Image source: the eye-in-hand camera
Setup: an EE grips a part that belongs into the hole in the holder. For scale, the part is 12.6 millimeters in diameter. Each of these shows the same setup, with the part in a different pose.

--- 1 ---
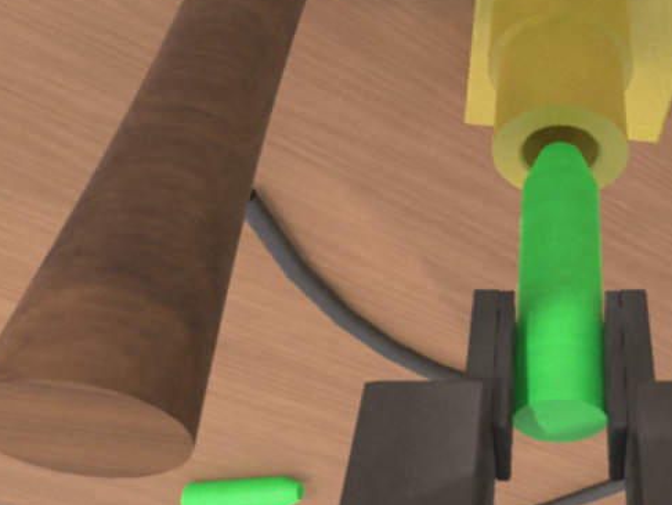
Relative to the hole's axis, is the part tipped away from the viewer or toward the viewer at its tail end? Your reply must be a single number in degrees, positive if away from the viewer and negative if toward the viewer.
0.0

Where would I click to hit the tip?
(560, 156)

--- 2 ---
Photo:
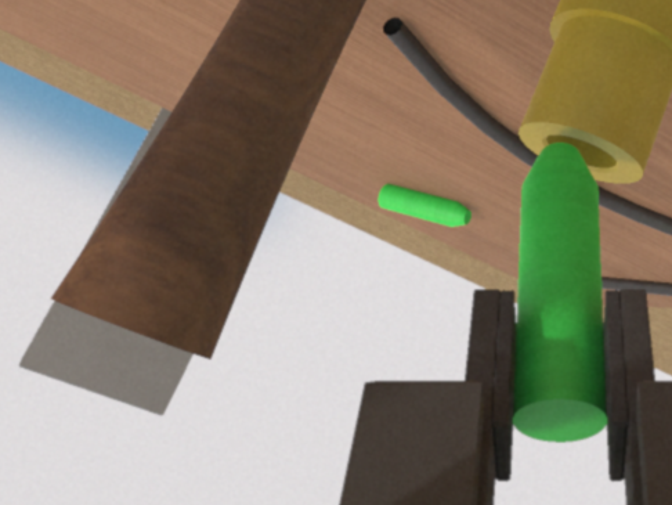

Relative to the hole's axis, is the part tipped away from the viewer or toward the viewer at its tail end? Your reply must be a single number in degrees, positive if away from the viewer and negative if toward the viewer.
-25.9

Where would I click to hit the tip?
(559, 156)

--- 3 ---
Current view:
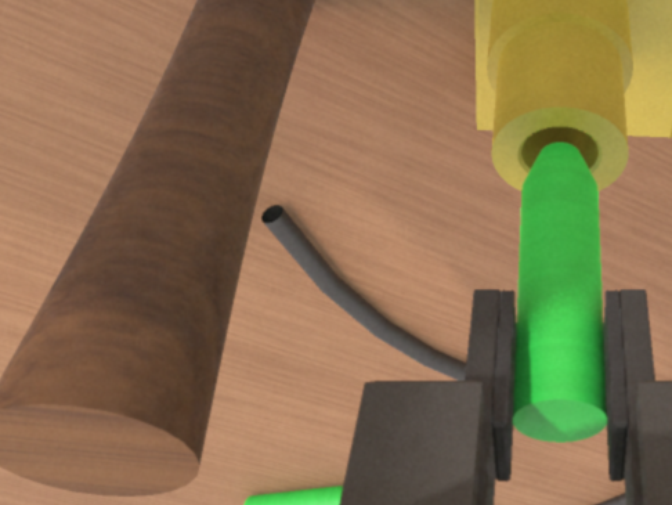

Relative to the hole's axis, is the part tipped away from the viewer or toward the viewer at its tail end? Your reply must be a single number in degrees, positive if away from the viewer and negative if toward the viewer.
0.0

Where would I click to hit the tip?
(559, 156)

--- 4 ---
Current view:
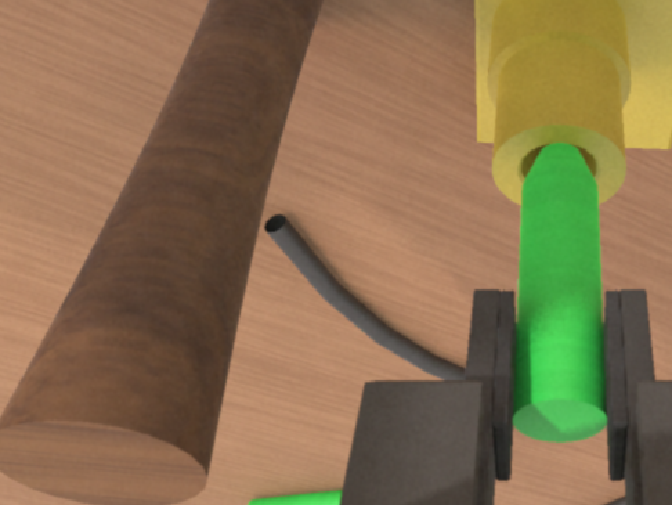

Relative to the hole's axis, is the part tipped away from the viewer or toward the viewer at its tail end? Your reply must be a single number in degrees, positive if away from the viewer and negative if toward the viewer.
0.0

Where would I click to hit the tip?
(559, 156)
